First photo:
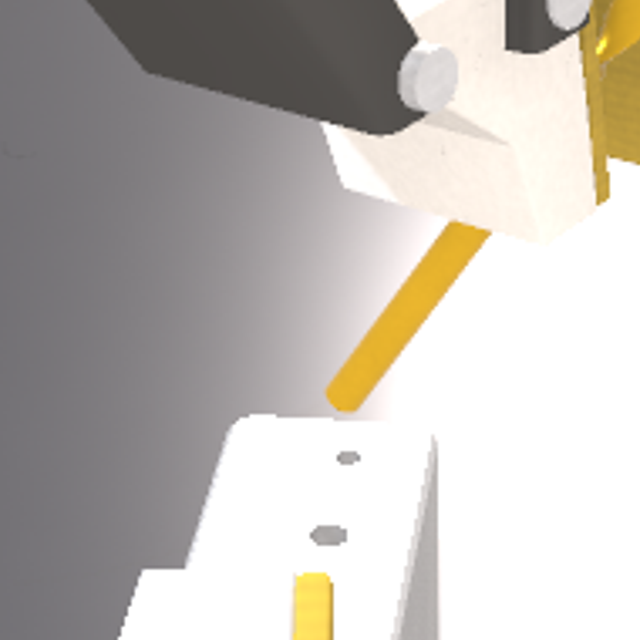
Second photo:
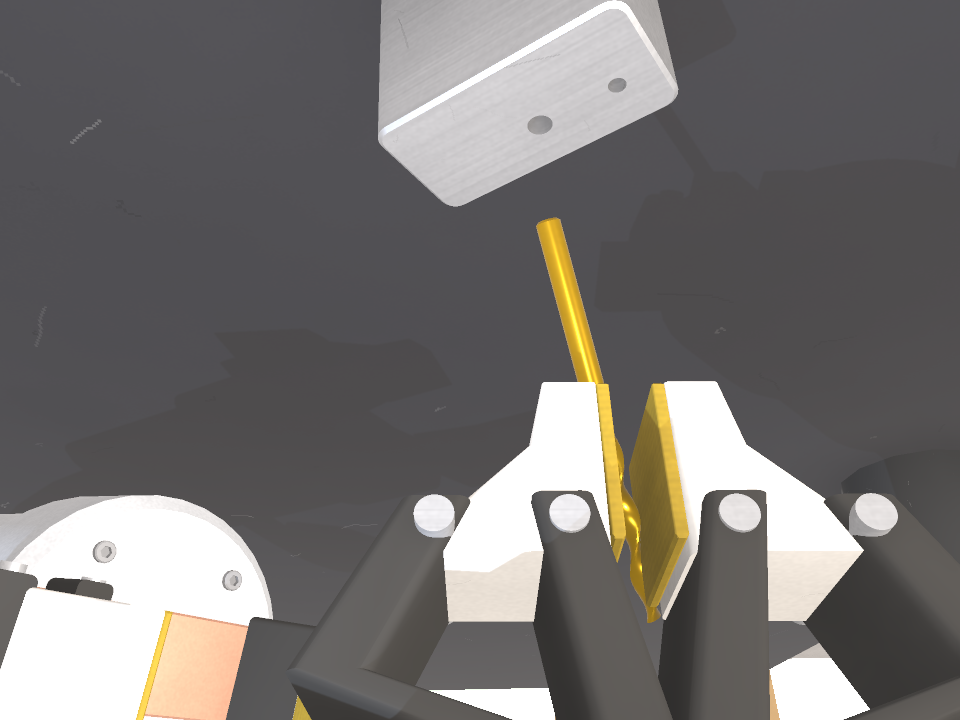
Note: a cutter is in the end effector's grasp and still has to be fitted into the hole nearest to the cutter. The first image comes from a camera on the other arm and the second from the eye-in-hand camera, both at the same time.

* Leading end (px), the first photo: (340, 400)
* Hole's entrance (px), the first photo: (329, 535)
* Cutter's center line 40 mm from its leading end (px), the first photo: (581, 79)
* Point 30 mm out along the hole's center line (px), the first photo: (317, 258)
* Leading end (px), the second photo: (547, 220)
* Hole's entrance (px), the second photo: (539, 125)
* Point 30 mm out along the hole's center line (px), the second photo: (558, 291)
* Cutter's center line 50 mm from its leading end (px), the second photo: (641, 570)
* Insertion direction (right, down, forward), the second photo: [-0.04, -0.85, 0.52]
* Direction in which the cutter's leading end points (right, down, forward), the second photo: [-0.25, -0.97, 0.03]
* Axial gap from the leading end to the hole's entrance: 16 mm
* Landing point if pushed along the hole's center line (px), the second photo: (538, 136)
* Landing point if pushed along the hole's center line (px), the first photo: (346, 545)
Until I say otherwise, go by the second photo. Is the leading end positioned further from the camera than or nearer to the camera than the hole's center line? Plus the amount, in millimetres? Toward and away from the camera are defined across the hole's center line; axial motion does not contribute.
Further, 2 mm
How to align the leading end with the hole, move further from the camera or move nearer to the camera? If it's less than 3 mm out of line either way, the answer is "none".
none
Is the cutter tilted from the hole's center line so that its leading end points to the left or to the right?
Left
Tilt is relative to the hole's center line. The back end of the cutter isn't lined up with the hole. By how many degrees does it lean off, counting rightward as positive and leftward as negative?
+8.7°
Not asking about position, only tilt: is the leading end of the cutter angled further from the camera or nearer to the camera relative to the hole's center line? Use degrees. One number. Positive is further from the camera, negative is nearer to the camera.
-30.4
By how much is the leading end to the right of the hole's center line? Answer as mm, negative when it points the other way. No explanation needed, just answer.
0
